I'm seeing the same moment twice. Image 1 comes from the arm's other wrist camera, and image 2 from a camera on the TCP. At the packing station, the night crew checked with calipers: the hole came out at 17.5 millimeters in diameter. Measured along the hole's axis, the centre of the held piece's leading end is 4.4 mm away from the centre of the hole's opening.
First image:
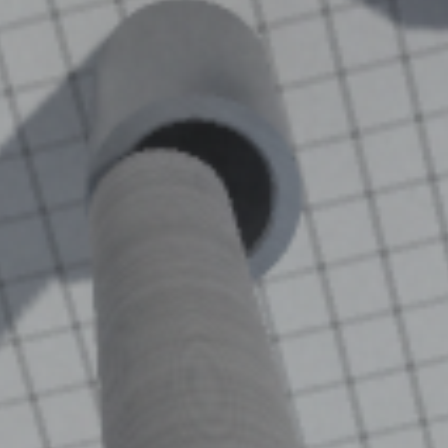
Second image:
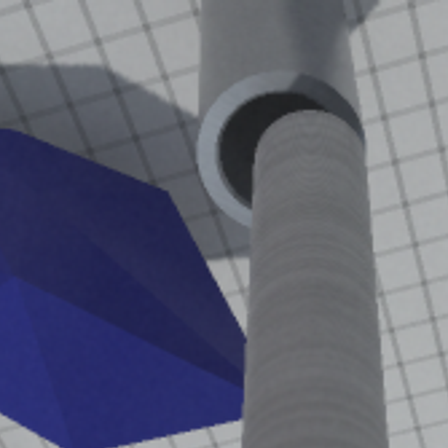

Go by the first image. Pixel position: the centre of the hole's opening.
(193, 198)

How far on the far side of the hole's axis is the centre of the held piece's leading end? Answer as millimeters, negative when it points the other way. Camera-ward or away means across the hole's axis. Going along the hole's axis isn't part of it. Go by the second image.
-0.5

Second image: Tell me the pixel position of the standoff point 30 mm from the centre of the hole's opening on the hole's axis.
(289, 271)

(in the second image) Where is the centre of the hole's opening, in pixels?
(282, 156)

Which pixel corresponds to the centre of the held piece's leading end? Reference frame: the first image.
(160, 217)

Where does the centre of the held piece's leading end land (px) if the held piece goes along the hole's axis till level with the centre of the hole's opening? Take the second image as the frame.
(308, 150)

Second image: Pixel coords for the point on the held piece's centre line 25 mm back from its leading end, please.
(312, 262)

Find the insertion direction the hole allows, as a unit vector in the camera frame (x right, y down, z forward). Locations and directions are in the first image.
[0.02, -0.29, 0.96]

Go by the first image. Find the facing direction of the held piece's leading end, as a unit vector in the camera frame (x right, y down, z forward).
[-0.02, -0.29, 0.96]

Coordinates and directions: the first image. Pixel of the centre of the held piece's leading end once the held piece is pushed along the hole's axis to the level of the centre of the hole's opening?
(159, 205)

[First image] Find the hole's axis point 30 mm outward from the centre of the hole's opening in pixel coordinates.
(203, 295)

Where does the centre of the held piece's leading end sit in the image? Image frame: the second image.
(310, 165)

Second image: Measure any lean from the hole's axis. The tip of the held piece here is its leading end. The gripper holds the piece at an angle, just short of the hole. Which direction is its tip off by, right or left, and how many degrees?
Right, 2 degrees
